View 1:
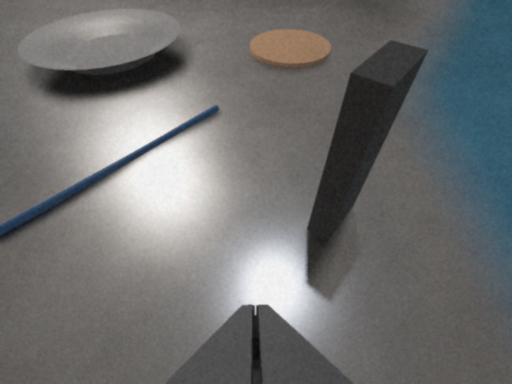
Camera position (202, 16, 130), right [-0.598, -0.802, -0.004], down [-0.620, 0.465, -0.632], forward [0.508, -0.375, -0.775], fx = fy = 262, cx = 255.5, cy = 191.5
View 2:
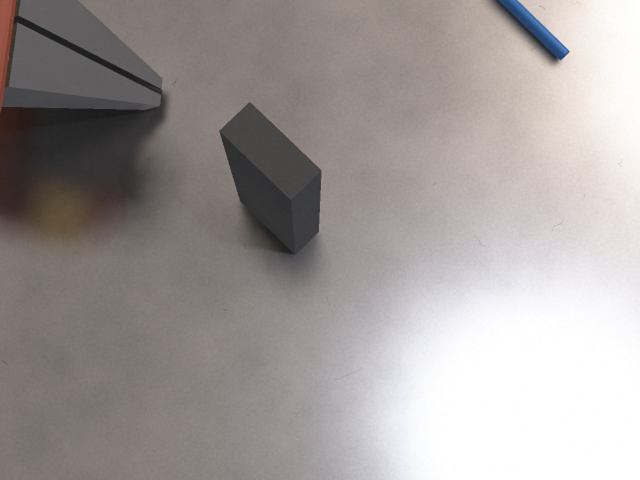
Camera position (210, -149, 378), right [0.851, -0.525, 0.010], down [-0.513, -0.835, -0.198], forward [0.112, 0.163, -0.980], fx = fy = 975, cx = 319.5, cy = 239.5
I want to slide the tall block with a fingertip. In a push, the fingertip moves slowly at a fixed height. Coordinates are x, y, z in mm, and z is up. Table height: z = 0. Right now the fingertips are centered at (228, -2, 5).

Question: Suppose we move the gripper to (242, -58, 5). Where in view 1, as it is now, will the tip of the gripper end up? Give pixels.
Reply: (320, 227)

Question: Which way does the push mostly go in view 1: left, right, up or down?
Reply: up

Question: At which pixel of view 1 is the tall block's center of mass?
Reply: (352, 162)

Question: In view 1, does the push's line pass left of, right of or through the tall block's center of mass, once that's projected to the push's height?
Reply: Through it

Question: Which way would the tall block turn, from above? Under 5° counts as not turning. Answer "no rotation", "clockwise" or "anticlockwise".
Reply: no rotation
